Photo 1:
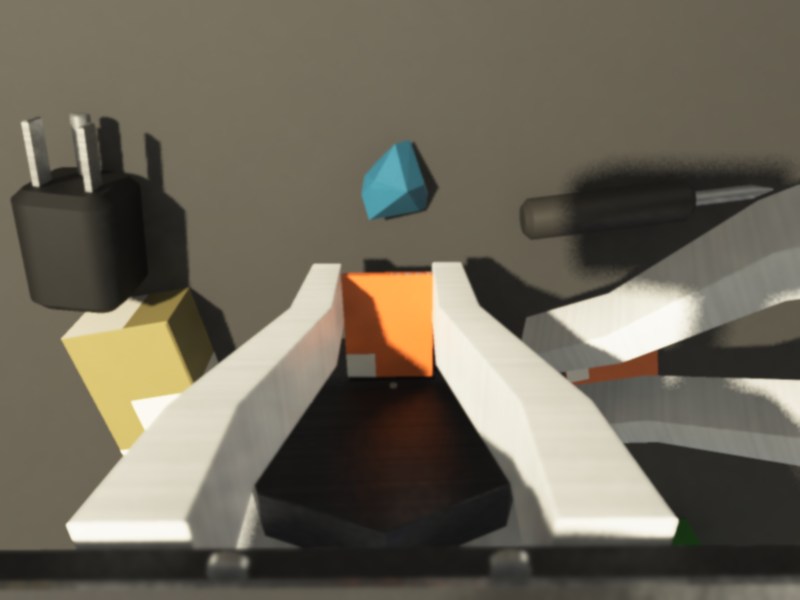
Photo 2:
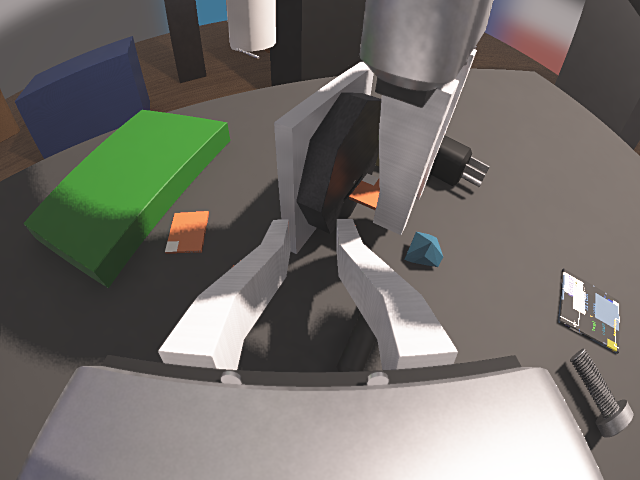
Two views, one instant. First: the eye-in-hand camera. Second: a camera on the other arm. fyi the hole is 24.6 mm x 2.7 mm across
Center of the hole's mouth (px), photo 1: (393, 376)
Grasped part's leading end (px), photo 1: (389, 374)
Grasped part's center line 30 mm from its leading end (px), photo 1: (387, 280)
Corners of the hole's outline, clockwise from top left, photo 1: (351, 375), (434, 372), (435, 377), (350, 380)
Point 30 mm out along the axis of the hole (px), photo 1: (390, 285)
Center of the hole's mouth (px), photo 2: (353, 187)
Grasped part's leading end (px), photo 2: (358, 185)
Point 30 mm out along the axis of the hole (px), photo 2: (401, 208)
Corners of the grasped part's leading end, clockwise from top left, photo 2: (367, 173), (366, 176), (348, 199), (349, 196)
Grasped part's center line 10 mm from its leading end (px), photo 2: (374, 192)
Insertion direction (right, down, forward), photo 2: [-0.87, -0.41, 0.28]
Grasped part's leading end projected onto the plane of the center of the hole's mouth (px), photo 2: (354, 184)
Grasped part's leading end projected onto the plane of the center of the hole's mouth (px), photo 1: (390, 381)
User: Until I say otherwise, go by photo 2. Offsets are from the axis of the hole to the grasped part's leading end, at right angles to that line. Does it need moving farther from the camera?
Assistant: Yes.
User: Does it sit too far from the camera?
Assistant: No.
